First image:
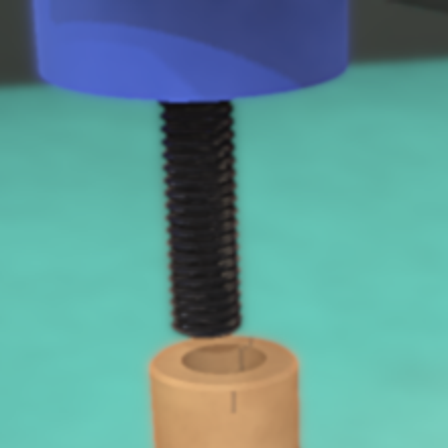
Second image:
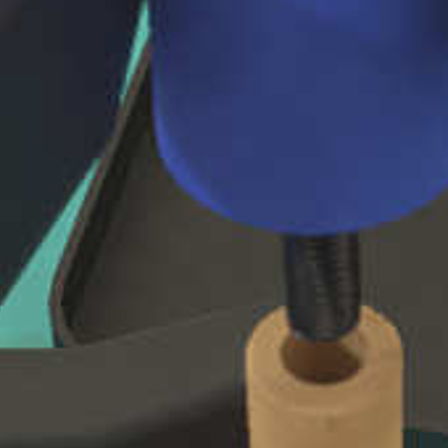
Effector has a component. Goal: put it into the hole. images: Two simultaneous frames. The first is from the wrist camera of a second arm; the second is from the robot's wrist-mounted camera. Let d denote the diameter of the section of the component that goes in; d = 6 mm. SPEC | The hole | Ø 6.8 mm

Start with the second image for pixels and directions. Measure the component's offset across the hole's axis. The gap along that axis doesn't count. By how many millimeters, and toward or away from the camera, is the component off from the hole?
1 mm away from the camera.
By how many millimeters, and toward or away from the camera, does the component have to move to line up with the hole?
1 mm toward the camera.
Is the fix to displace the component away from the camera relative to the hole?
No
